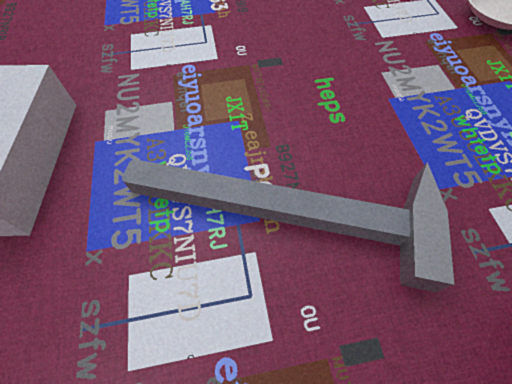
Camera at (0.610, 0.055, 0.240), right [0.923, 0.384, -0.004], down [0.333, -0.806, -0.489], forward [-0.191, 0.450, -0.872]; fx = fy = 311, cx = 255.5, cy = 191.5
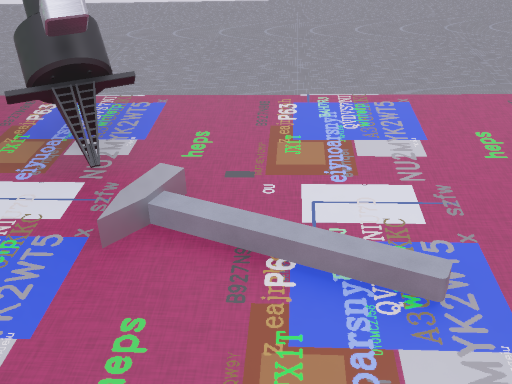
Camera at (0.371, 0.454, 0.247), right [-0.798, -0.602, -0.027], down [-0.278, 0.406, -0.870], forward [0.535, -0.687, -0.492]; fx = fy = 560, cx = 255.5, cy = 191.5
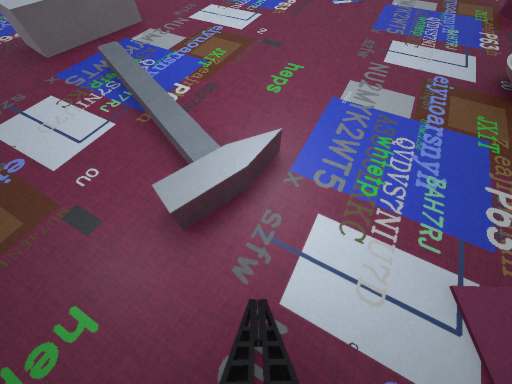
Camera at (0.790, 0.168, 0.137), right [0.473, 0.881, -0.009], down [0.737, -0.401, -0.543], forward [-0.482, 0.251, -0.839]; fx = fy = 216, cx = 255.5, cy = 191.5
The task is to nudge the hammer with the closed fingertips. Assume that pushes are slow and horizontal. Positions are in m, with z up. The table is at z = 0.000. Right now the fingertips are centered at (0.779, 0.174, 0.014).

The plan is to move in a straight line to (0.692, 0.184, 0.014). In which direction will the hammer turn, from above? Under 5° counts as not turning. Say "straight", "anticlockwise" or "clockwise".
straight

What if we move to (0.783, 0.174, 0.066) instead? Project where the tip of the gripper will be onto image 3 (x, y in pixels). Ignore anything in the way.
(264, 296)

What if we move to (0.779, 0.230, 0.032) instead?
(354, 239)
